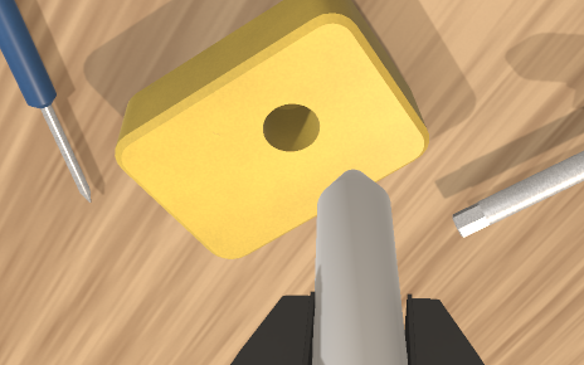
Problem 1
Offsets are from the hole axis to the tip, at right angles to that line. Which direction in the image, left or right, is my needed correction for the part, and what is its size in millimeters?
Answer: Left, 13 mm
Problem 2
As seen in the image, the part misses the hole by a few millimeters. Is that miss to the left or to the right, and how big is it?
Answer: To the right, 13 mm
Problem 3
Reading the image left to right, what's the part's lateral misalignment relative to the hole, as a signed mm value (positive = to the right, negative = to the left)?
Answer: +13 mm
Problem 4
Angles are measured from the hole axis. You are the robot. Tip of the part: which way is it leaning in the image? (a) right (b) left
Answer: a
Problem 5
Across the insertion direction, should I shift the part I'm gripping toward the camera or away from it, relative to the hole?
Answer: I should shift it away from the camera.
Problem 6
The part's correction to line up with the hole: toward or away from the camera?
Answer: Away
